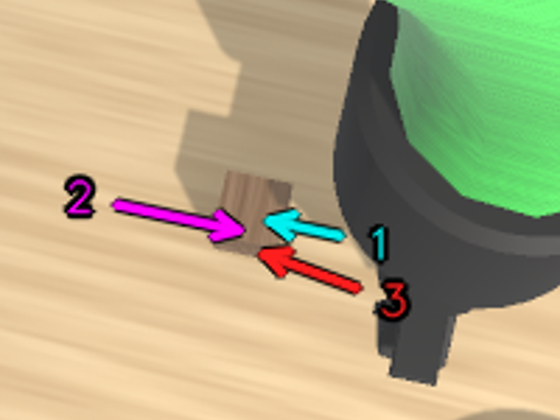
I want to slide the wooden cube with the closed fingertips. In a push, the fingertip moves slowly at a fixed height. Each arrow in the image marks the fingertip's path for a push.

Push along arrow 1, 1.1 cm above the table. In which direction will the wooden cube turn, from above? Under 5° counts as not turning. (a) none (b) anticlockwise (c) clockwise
a
